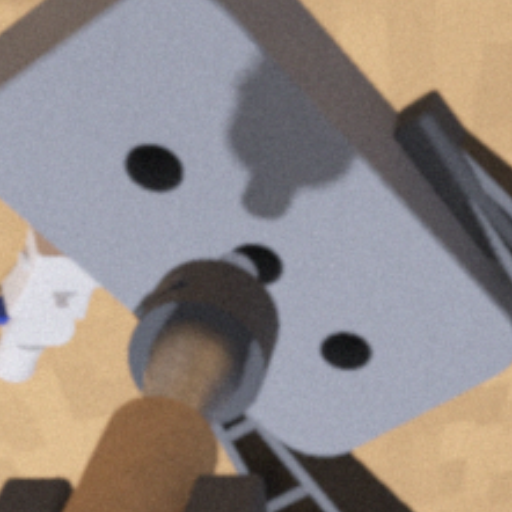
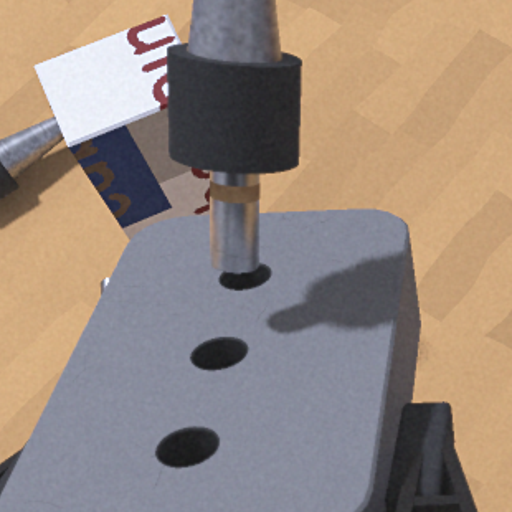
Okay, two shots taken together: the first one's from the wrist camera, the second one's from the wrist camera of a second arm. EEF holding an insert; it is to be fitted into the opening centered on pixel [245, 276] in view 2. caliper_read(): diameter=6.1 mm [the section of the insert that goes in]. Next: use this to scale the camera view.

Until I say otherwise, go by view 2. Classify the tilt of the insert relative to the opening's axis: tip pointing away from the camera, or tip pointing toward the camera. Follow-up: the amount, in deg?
11 degrees toward
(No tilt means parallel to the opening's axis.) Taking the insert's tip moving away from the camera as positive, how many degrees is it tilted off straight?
-11°
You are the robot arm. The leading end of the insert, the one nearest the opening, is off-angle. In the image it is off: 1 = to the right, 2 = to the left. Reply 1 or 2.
2
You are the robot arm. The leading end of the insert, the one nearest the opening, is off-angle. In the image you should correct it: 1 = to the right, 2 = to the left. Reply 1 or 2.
1
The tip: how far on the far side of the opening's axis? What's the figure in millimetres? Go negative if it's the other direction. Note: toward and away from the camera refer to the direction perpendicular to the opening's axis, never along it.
-13.3
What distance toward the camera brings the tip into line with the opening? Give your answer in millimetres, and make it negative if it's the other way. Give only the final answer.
-13.3
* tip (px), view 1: [234, 274]
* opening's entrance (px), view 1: [154, 168]
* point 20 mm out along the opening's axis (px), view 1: [129, 271]
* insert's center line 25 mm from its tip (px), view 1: [198, 359]
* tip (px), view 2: [234, 265]
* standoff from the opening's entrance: 9.6 mm
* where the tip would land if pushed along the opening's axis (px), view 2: [249, 327]
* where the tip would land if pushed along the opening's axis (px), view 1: [242, 226]
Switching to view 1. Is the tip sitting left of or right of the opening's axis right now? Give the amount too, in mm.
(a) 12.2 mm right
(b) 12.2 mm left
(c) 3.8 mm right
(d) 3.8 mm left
a
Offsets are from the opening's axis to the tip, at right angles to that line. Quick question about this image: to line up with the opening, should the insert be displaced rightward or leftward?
It should be displaced leftward.
